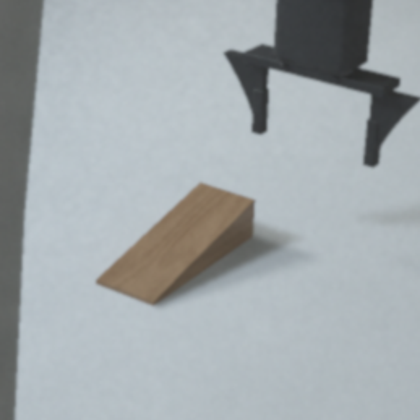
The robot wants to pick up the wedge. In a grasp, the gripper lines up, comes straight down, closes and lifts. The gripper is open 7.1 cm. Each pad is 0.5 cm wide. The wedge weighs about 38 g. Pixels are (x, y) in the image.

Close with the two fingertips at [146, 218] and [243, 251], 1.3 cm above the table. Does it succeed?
Yes.
